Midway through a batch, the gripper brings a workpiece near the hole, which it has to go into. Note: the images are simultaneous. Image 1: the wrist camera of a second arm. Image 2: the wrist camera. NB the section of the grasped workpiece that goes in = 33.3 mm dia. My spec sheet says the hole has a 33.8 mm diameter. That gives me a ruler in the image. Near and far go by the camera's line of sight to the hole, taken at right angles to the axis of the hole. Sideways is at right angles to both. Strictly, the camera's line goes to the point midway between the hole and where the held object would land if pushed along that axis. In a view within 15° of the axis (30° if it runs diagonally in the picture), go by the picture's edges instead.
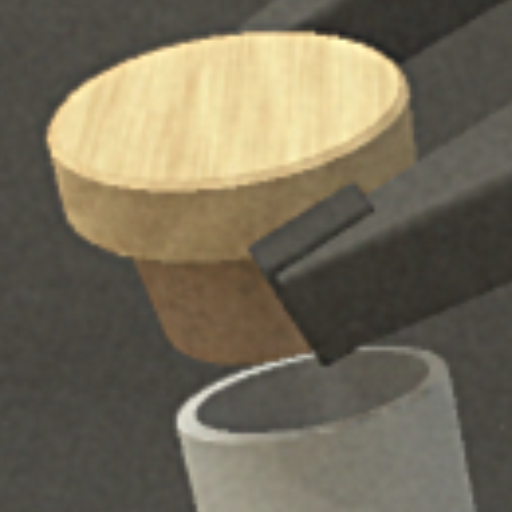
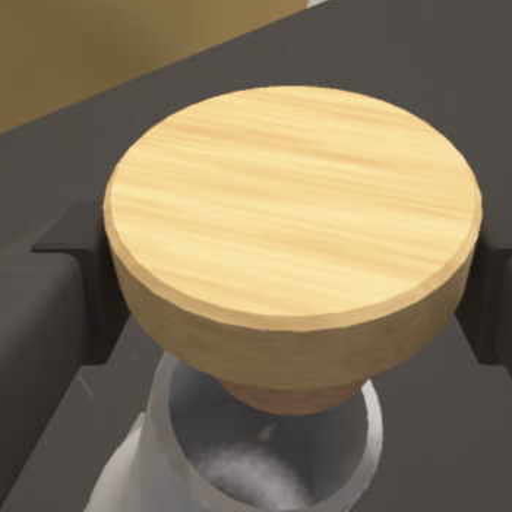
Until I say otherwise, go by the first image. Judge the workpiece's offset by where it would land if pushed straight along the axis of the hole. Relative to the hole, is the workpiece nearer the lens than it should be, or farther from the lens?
Nearer

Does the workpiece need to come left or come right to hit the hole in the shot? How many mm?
Right, 4.1 mm

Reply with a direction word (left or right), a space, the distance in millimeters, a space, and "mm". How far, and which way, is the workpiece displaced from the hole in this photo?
left 4.1 mm

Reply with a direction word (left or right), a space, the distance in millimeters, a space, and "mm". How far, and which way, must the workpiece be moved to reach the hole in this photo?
right 4.1 mm

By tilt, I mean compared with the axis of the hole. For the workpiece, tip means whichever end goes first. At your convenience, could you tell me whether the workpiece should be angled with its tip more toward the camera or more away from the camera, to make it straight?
Toward

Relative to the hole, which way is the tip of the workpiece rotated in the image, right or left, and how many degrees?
Left, 2 degrees

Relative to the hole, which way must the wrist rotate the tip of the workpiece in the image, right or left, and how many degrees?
Right, 2 degrees

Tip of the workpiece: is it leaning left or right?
Left.
